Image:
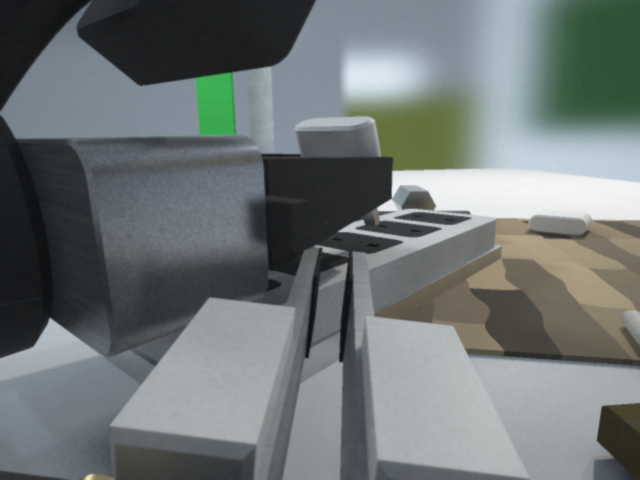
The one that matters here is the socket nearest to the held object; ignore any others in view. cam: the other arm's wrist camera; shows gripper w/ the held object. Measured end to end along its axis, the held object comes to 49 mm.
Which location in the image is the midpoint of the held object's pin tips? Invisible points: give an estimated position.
[353, 221]

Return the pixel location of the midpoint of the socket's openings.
[353, 241]

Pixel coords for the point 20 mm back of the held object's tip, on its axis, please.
[345, 183]

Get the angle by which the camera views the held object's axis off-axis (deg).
63°

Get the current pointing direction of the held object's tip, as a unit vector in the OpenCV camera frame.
[0.23, 0.85, 0.47]

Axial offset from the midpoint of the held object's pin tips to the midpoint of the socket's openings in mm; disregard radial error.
11 mm

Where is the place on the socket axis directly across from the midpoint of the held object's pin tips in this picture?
[353, 220]

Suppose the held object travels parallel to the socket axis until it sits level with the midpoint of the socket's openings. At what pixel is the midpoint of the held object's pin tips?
[353, 242]

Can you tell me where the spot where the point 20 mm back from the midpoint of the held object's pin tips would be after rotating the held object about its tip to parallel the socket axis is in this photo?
[353, 180]

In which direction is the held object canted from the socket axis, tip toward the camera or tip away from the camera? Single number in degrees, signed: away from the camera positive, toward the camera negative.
17

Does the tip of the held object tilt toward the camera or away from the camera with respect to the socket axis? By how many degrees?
away, 17°

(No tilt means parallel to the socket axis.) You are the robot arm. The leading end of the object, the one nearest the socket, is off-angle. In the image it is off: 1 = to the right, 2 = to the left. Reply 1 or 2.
1
